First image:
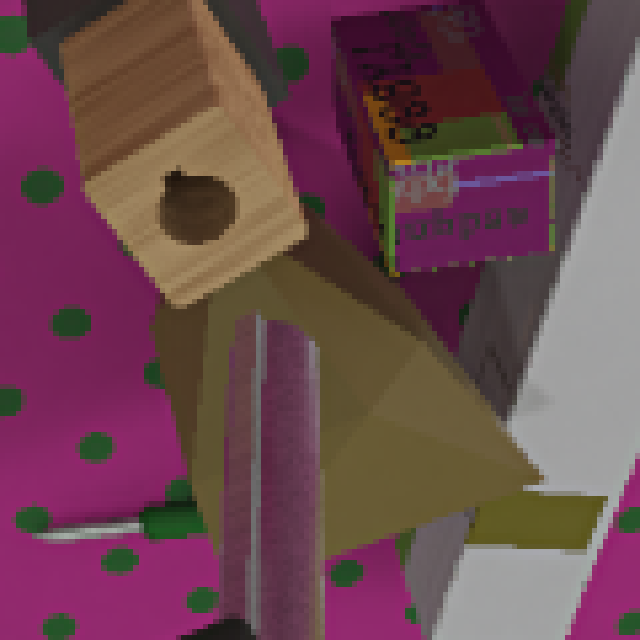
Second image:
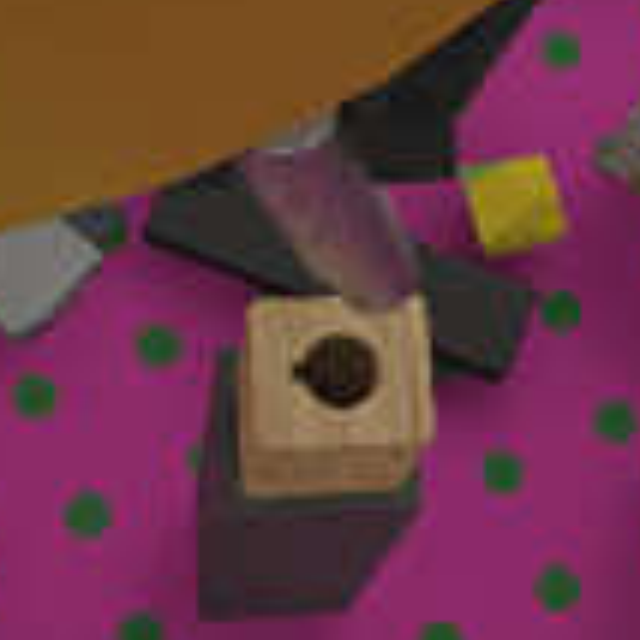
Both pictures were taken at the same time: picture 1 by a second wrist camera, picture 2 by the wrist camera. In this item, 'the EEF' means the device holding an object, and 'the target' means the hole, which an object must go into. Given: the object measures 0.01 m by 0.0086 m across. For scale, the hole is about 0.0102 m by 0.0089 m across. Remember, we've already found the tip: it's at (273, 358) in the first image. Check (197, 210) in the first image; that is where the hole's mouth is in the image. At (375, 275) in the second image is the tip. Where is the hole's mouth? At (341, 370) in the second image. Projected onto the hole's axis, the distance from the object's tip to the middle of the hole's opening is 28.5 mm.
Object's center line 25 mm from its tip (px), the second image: (352, 229)
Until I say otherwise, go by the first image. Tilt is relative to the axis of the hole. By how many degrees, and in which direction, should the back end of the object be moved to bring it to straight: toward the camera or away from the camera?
9°, away from the camera
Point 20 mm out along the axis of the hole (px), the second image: (358, 328)
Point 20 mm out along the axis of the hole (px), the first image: (224, 317)
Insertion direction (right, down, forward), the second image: [-0.18, 0.28, 0.94]
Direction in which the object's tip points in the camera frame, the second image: [0.00, 0.18, 0.98]
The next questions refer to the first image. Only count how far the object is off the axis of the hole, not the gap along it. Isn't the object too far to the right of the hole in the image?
Yes
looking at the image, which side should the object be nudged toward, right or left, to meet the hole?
left
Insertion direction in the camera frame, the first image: [-0.12, -0.60, 0.79]
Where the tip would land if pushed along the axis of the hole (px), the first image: (230, 201)
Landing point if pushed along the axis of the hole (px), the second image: (350, 340)
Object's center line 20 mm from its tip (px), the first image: (272, 471)
